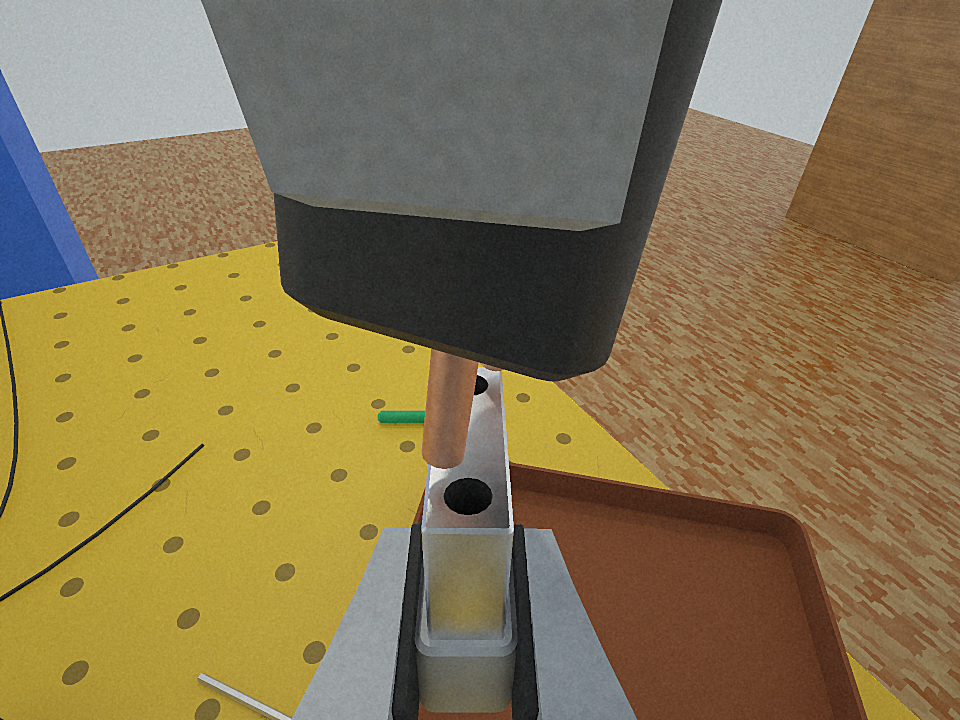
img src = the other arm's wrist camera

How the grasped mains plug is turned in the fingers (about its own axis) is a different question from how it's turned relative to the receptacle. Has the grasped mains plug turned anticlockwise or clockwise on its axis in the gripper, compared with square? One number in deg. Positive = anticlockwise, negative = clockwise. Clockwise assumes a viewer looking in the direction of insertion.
-5
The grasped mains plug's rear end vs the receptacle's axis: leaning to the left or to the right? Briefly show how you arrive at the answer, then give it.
Tip at x=471, y=404
20 mm back along its center line: x=496, y=242
If it were straight, that would be at x=474, y=240
The difference has a component of 22.7 px to the right
At about 10.38 px/mm, that's 22.7 / 10.38 = 2.2 mm
Its rear end leans asin(2.2 / 20) = 6° that way, so its tip points to the left
So: right
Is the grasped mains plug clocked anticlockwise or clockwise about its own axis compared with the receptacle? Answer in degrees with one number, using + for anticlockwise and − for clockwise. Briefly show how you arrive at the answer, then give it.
Across its tip, its midline runs from x=454, y=399 to x=488, y=409
Matched to the receptacle, that would run from x=453, y=402 to x=489, y=406
So it's rolled about 18° clockwise
So: -18
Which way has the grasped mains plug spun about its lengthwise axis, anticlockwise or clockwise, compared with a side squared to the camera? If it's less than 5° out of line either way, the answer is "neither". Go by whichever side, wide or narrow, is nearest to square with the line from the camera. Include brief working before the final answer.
Across its tip, its midline runs from x=454, y=399 to x=488, y=409
Square to the camera, that would run from x=453, y=401 to x=489, y=407
So it's rolled about 13° clockwise
So: clockwise
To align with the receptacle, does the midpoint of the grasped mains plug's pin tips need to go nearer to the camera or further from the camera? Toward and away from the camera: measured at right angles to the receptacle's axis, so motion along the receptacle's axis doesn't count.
nearer
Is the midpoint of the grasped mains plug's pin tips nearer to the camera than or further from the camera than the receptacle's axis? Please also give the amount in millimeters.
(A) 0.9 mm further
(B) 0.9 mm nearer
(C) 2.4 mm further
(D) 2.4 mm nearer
C
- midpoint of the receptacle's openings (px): x=468, y=433
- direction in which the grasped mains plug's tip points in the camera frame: [-0.13, 0.83, 0.55]
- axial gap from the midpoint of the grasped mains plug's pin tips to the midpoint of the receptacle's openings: 2.3 mm
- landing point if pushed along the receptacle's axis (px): x=471, y=419
